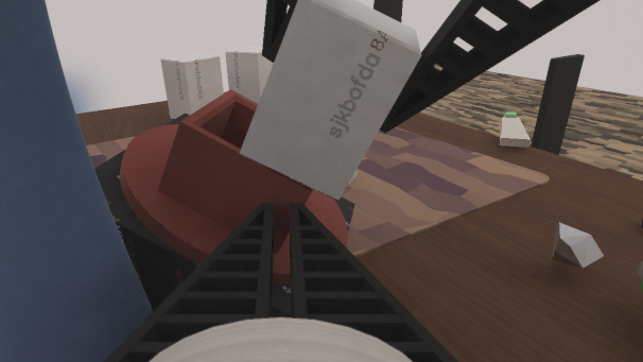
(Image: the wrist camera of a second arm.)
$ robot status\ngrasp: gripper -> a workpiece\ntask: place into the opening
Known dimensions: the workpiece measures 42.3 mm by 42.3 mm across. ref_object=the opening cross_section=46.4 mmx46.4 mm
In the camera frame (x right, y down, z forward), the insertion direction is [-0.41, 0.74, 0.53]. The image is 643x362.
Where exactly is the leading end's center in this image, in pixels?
(298, 157)

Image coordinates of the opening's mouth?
(266, 134)

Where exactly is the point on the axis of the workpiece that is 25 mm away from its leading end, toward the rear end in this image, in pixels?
(323, 104)

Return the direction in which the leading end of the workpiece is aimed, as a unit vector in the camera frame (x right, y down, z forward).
[-0.37, 0.74, 0.56]

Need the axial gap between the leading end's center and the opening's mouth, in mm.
1.4

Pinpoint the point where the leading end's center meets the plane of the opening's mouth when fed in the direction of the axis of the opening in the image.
(296, 159)

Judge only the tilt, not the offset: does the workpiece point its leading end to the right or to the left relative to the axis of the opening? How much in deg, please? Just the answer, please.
2° right

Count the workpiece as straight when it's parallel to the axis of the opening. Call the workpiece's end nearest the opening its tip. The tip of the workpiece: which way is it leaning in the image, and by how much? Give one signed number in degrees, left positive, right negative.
-2°

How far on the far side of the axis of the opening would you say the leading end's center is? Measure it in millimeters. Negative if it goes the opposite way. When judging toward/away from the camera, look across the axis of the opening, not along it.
-10.1

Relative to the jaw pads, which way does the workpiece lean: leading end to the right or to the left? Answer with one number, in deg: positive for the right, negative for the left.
6

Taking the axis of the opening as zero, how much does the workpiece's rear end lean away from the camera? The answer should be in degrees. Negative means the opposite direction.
-2

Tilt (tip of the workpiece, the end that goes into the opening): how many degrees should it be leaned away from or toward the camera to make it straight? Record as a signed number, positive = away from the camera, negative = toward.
-2°

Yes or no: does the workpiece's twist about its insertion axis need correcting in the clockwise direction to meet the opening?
Yes

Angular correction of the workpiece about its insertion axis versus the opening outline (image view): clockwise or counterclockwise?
clockwise

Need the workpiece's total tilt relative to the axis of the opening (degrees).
3
